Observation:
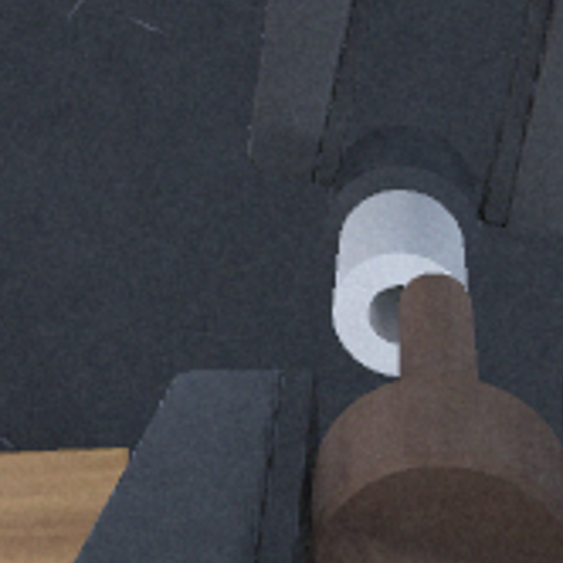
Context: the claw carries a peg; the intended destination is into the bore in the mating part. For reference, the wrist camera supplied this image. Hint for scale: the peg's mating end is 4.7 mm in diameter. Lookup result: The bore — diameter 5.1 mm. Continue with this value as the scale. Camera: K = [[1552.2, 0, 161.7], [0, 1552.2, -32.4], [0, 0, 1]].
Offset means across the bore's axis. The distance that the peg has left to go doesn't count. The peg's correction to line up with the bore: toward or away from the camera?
Away

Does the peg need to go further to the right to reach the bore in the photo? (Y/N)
N

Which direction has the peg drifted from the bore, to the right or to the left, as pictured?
It has drifted to the right.

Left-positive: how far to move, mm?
2.5 mm
